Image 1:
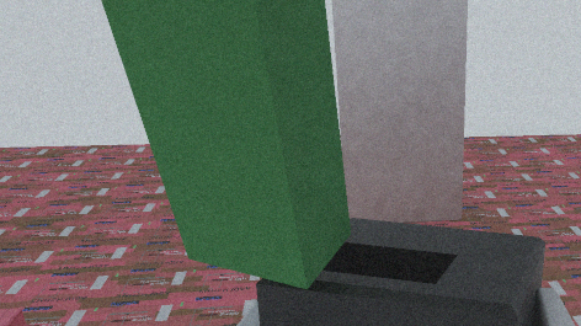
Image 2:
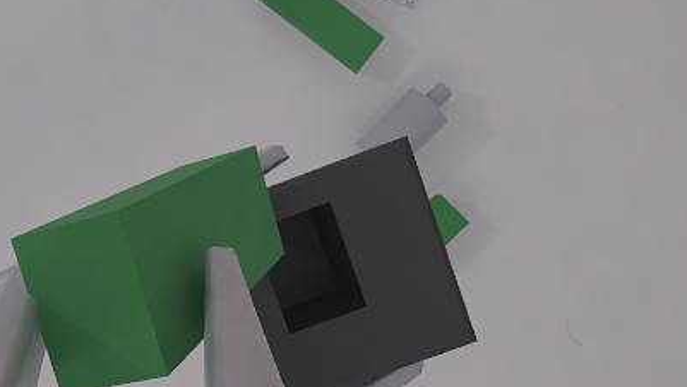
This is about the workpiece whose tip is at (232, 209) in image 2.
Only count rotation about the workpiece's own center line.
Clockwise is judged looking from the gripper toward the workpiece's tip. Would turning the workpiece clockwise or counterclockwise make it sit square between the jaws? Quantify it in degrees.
18° clockwise
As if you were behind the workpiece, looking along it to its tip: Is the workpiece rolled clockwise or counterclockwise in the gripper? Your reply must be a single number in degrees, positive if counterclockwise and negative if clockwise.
18
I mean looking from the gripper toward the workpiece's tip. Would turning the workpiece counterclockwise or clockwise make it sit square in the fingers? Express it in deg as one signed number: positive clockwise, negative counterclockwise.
18
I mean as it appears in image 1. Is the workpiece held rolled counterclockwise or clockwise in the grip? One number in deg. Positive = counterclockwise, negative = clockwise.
18
